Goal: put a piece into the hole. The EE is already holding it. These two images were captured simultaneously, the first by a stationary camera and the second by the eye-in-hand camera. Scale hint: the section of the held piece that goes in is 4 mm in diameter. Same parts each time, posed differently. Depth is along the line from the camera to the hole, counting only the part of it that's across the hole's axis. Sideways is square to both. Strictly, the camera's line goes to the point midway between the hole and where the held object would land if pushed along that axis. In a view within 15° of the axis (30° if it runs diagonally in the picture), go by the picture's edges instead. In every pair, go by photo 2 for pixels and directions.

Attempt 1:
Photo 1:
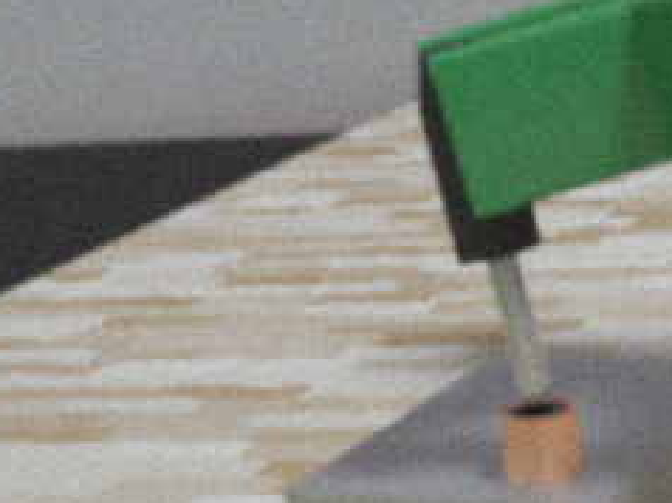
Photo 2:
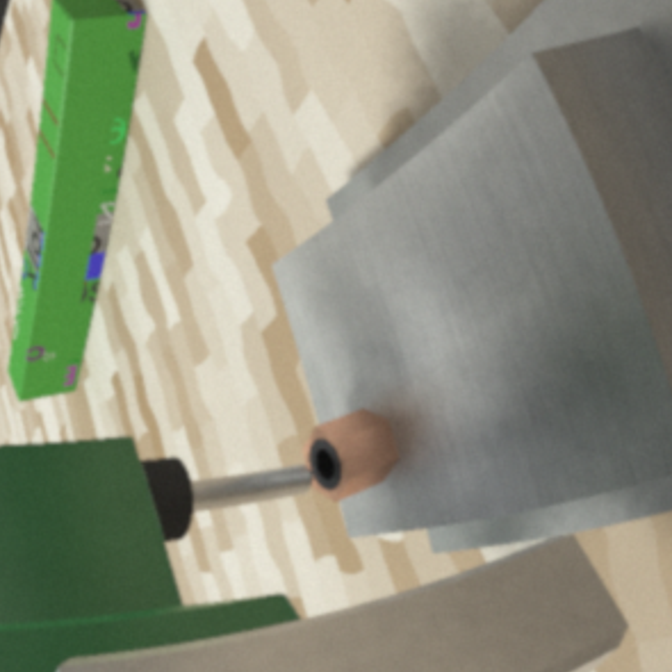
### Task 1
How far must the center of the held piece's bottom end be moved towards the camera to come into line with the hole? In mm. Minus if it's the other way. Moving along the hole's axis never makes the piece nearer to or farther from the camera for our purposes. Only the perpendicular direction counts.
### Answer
1
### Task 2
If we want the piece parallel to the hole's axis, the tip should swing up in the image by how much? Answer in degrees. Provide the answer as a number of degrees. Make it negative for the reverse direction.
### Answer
9.2
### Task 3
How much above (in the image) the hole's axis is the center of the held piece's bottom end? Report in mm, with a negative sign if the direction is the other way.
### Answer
-1
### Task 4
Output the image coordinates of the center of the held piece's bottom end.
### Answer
[306, 478]
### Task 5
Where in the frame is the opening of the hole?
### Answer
[325, 464]

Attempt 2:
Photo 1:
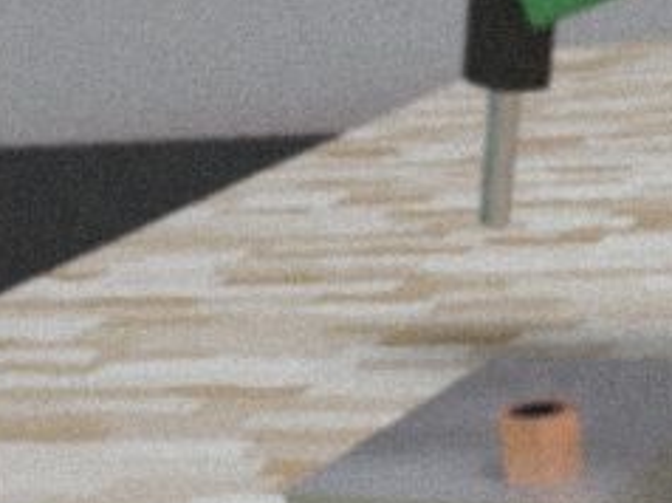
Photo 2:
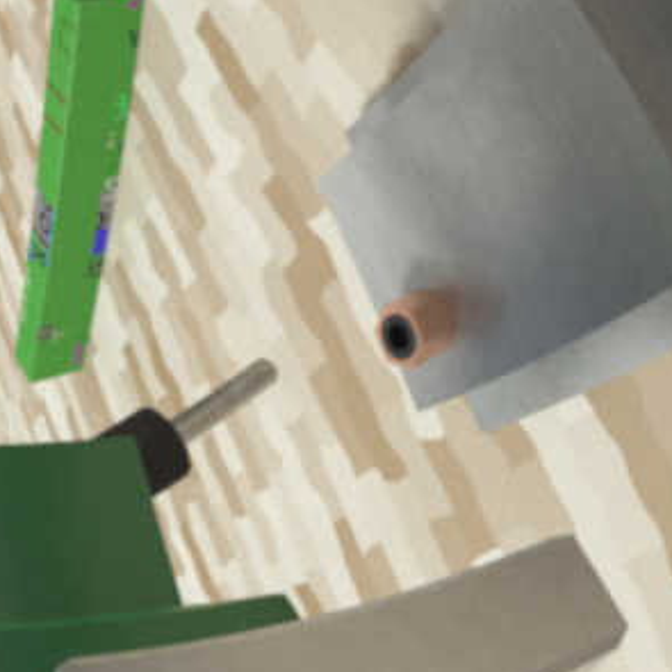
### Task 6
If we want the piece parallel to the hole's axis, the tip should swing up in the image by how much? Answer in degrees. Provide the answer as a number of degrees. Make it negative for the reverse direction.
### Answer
-13.2
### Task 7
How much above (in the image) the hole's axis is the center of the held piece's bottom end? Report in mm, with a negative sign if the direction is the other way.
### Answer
4
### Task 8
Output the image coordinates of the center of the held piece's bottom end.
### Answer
[270, 368]
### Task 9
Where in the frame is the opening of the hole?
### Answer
[398, 337]

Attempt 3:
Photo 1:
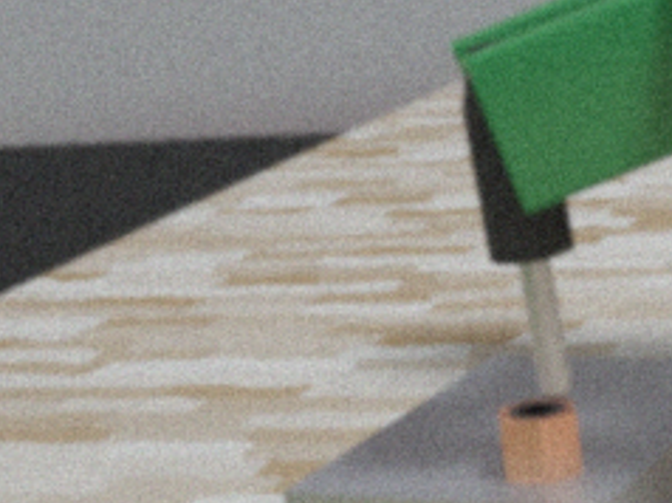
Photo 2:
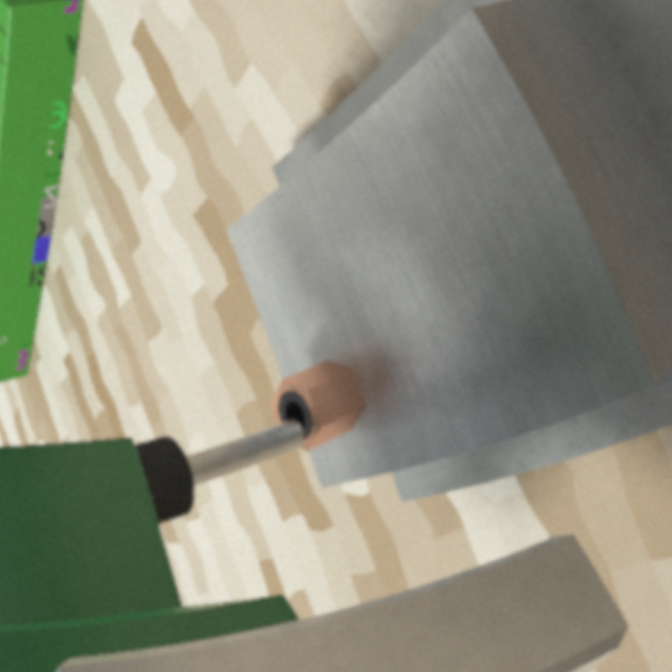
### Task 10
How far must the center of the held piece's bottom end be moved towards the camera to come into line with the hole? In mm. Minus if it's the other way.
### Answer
-2
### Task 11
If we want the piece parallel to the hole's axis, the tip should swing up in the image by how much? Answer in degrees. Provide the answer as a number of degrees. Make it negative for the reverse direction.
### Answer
3.4
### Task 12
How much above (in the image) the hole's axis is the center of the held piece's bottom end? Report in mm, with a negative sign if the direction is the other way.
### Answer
-2
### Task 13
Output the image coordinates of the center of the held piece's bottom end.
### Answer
[298, 432]
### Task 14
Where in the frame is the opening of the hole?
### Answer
[295, 415]

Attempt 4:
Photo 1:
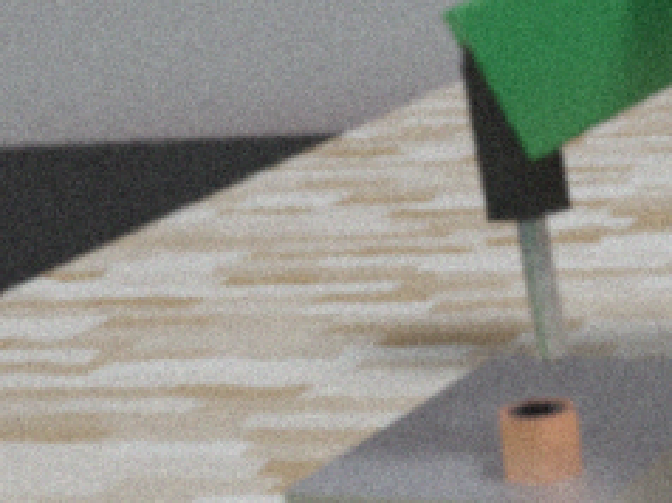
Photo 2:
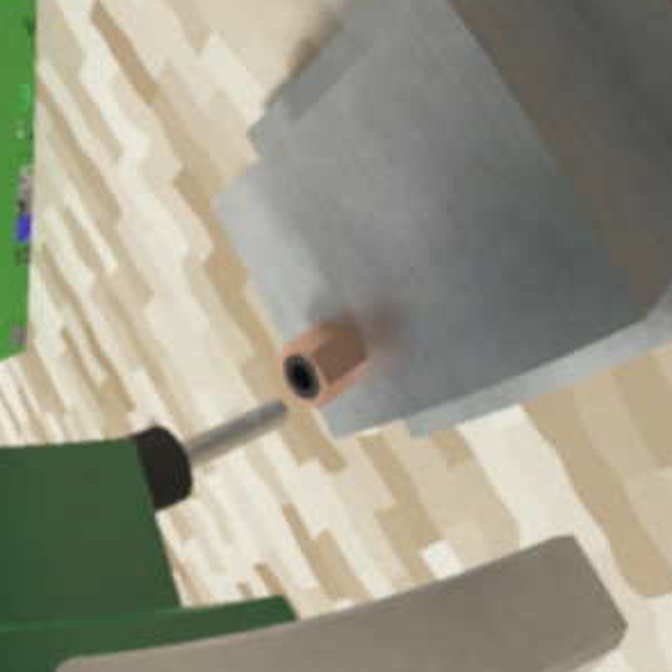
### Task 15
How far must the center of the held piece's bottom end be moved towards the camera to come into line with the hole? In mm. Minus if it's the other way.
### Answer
-1
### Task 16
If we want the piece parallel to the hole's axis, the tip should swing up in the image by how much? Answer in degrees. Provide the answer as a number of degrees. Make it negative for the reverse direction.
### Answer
4.8
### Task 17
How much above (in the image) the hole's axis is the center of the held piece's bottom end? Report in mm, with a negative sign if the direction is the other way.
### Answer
-2
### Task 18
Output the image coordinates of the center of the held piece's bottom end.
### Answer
[281, 410]
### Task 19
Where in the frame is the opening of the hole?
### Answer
[301, 377]

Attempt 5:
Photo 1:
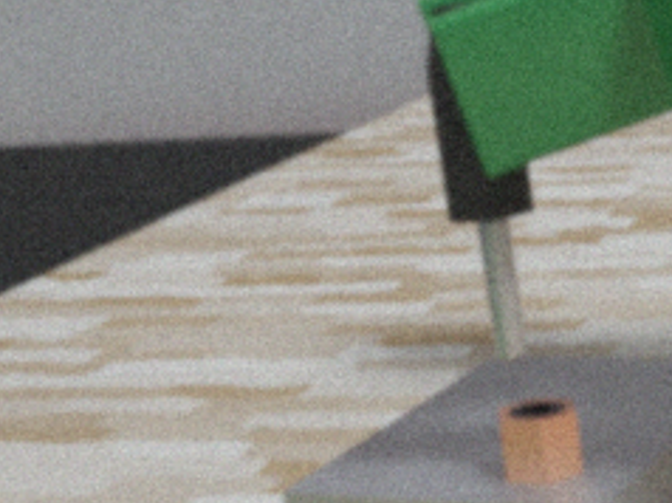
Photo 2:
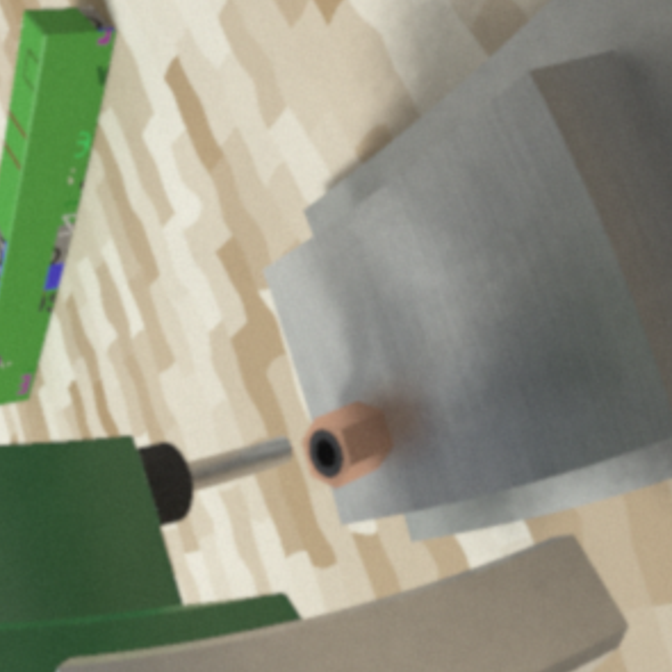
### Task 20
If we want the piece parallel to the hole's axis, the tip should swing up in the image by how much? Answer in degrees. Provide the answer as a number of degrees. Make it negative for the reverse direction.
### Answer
3.0
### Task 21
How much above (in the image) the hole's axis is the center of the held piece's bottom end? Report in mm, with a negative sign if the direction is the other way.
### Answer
3
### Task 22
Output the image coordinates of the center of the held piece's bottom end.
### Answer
[286, 448]
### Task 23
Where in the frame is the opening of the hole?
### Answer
[325, 453]
